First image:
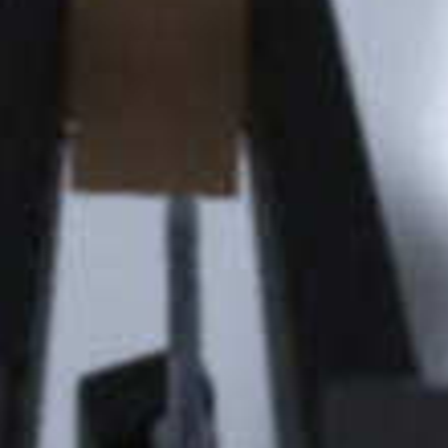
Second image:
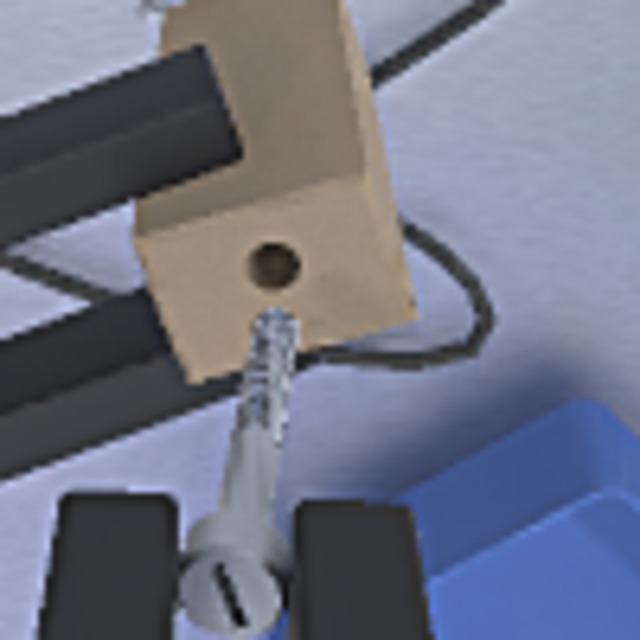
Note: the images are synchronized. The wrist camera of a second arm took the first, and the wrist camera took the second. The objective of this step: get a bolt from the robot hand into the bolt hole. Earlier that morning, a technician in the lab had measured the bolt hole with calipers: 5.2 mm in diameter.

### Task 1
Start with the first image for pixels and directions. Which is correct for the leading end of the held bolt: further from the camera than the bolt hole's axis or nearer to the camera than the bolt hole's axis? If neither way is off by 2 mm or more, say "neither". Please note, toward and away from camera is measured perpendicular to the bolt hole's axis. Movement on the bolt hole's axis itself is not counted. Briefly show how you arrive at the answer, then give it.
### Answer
The first image: tip at [182, 207], bolt hole at [171, 113]
The second image: tip at [276, 326], bolt hole at [272, 267]
Let g be the gap along the axis, d the offset away from the first image's camera, and s the offset to the right in the first image
s ≈ 1.5 mm
In the first image it looks 9.1 mm out along the axis: 0.76 g - 0.65 d + 0.01 s = 9.1
In the second image it looks 0.1 mm across the axis (right is positive): 0.94 d - 0.33 s = 0.1
Solving: g = 12.5 mm, d = 0.6 mm
Answer: neither

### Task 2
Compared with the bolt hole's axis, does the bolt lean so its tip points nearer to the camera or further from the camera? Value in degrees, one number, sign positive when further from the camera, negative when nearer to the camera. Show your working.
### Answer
Tip at [182, 207]
20 mm back along its center line: [185, 372]
If it were straight, that would be at [178, 354]
The difference has a component of 18.9 px nearer to the camera
At about 8.66 px/mm, that's 18.9 / 8.66 = 2.2 mm
Its back end leans asin(2.2 / 20) = 6° that way, so its tip points further from the camera
Answer: 6

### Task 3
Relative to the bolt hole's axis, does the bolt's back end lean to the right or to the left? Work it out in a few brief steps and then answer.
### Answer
Tip at [182, 207]
20 mm back along its center line: [185, 372]
If it were straight, that would be at [178, 354]
The difference has a component of 7.1 px to the right
At about 8.6 px/mm, that's 7.1 / 8.6 = 0.8 mm
Its back end leans asin(0.8 / 20) = 2° that way, so its tip points to the left
Answer: right
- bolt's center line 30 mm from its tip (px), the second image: [233, 574]
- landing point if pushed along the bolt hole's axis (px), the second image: [273, 252]
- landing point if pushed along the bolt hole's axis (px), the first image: [184, 109]
